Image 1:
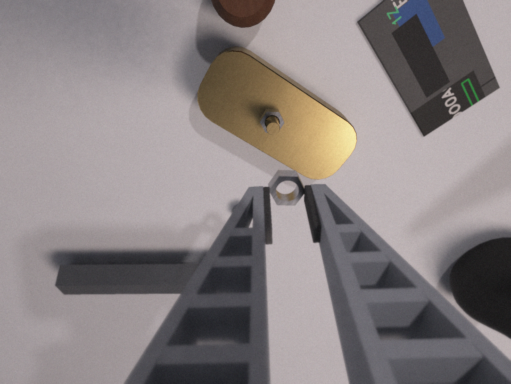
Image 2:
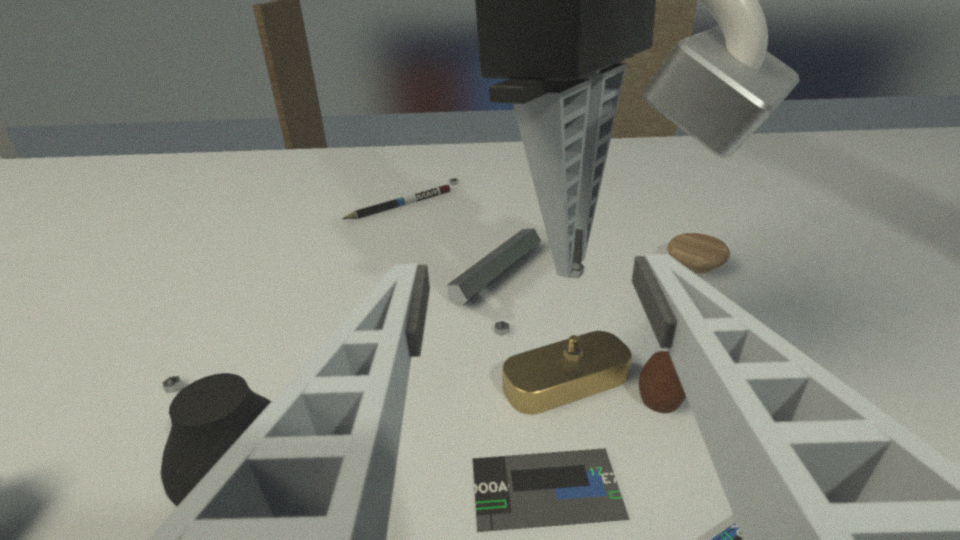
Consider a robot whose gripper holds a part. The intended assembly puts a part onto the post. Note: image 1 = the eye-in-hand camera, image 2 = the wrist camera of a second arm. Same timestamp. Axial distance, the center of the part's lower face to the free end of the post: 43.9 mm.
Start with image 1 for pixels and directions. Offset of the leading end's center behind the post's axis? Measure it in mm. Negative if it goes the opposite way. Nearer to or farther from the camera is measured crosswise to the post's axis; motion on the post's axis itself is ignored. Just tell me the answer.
3.3
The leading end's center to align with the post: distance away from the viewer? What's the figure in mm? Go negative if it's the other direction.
-3.3
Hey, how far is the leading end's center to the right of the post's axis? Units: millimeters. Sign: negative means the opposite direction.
1.0
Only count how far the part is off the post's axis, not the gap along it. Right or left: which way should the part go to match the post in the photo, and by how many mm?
Left, 1.0 mm
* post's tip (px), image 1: (273, 128)
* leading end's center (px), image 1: (285, 184)
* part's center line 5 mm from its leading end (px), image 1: (287, 191)
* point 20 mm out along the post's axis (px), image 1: (276, 146)
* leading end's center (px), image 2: (573, 273)
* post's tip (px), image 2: (574, 337)
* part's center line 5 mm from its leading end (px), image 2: (574, 265)
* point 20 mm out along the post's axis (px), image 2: (576, 309)
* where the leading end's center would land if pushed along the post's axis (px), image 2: (568, 337)
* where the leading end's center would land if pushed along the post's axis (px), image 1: (276, 135)
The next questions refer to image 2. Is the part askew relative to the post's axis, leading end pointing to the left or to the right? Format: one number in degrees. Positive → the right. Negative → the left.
-3
